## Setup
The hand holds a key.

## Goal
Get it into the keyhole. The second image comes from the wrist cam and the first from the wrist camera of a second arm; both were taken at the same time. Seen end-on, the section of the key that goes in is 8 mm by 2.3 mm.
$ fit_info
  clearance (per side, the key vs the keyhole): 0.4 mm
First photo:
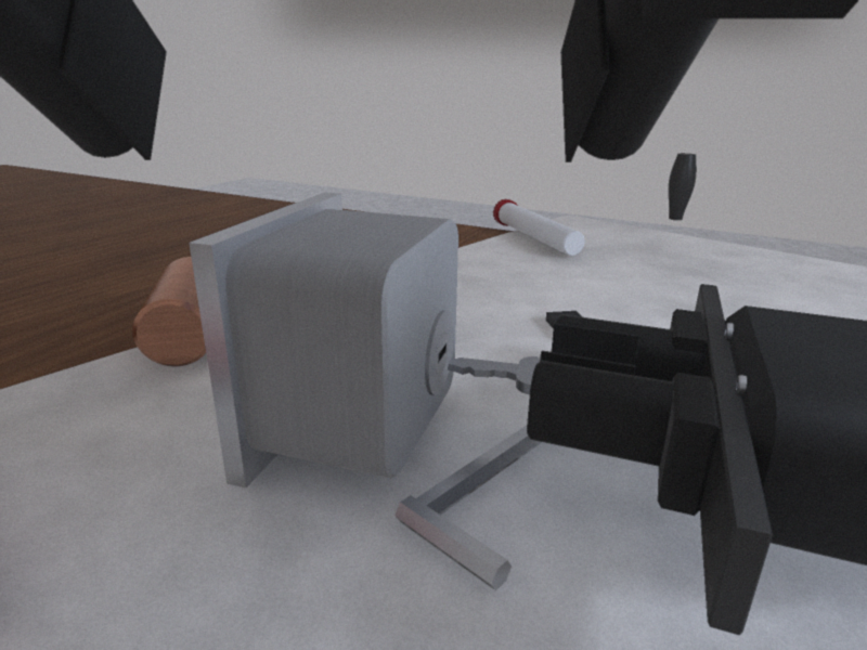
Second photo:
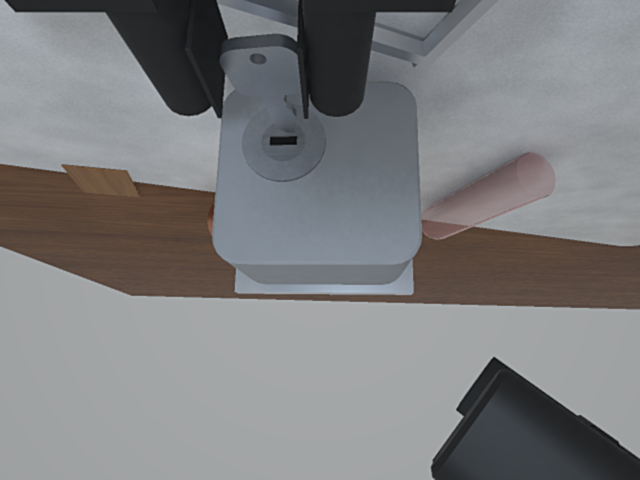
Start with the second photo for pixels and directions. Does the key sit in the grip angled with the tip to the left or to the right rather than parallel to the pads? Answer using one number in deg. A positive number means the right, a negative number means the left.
8

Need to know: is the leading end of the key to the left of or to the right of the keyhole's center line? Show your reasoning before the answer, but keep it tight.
Tip at (291, 129), keyhole at (283, 140)
Gap along the axis ≈ 3.0 mm
Pushed straight in, it lands at (292, 133)
Its miss has a component of 10.8 px to the right
Scale that way ≈ 3.16 px/mm
Offset = 10.8 / 3.16 = 3.4 mm
So: right

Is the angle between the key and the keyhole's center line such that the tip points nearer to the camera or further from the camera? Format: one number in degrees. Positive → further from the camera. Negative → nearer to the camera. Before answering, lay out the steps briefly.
If it were straight, the key would be seen about 29° from end-on
It's seen about 31° from end-on
Its tail end leans 31 - 29 = 2° further from the camera, so its tip points nearer to the camera
So: -2

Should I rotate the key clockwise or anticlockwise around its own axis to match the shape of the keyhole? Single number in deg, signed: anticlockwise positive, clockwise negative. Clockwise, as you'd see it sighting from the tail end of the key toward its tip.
0

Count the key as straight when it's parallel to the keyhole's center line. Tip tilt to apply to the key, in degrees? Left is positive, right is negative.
+5°

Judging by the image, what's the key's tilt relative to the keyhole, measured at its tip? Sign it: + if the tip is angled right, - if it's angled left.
5°
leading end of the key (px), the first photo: (448, 365)
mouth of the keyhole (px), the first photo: (442, 352)
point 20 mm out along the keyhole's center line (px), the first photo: (505, 362)
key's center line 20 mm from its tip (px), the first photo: (513, 372)
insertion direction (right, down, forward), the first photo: [-0.95, -0.13, 0.27]
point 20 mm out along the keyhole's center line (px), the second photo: (272, 106)
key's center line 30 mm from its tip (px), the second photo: (265, 69)
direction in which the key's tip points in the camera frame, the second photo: [0.15, 0.24, 0.96]
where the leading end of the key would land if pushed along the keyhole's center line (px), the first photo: (439, 363)

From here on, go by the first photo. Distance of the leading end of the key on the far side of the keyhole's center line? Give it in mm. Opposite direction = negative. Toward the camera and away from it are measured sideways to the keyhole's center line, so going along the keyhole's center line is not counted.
-1.4

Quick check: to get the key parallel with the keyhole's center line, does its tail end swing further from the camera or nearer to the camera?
nearer
